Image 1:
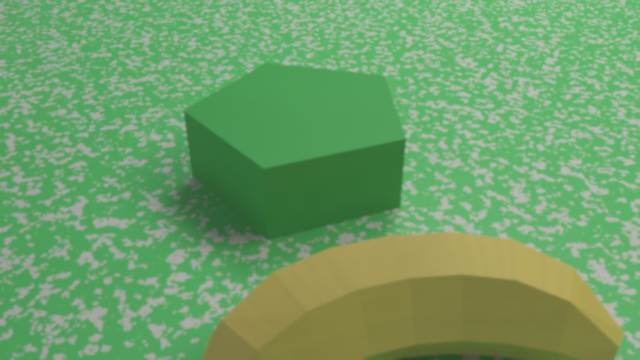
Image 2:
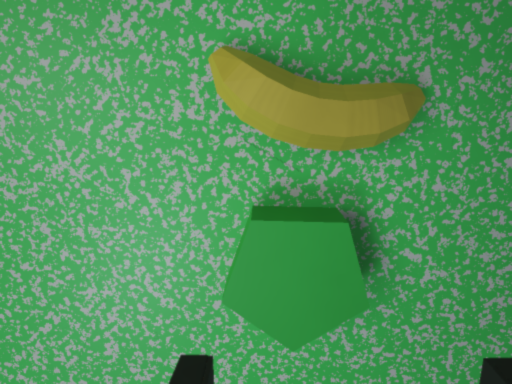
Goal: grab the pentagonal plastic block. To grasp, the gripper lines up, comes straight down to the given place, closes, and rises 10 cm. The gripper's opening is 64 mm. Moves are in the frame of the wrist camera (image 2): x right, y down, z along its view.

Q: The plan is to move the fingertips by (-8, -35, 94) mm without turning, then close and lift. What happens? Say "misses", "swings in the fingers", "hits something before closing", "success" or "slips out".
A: success

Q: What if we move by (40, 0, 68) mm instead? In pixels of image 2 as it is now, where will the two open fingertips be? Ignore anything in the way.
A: (323, 295) and (471, 296)

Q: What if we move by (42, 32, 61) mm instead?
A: (330, 375) and (485, 377)

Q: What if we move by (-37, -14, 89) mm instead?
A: (160, 254) and (289, 255)
